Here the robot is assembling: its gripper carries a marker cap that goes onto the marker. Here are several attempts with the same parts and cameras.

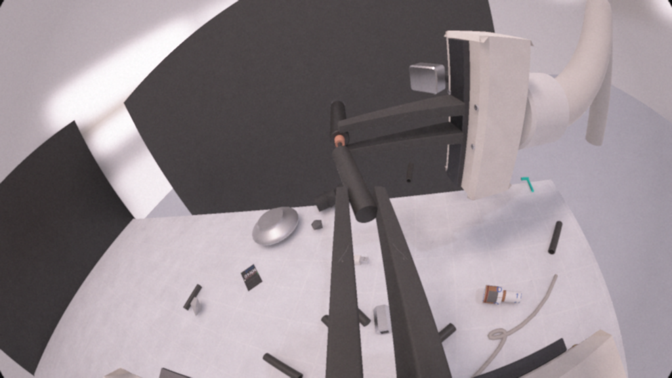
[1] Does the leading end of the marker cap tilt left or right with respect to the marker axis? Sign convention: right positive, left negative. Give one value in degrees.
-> -11

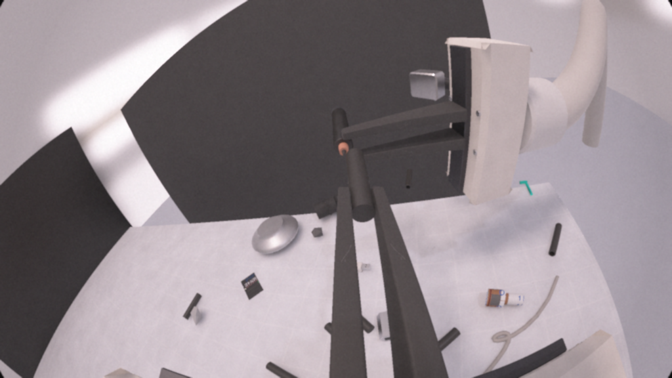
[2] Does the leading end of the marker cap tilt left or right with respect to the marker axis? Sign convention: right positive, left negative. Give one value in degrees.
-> 1

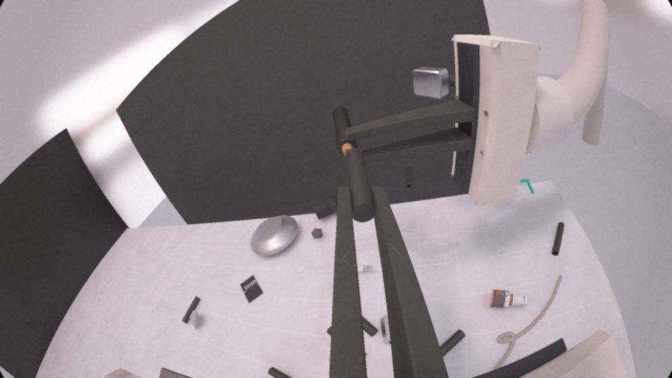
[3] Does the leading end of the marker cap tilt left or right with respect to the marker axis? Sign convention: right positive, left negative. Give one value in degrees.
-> 2

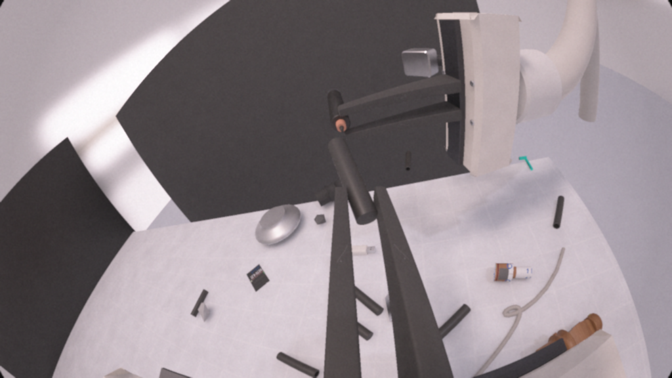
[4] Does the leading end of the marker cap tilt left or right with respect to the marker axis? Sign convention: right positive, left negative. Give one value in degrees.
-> -9

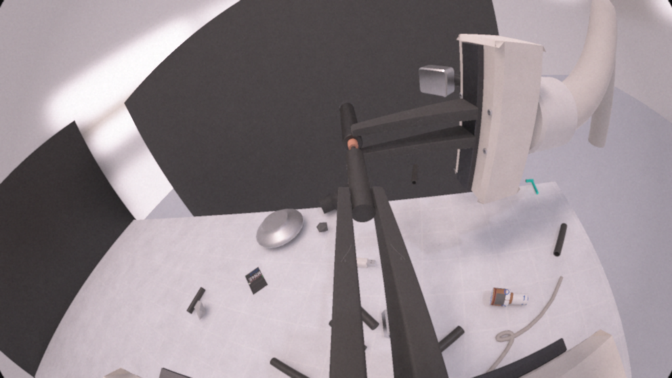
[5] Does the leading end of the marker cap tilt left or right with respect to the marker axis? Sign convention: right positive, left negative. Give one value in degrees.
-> 0
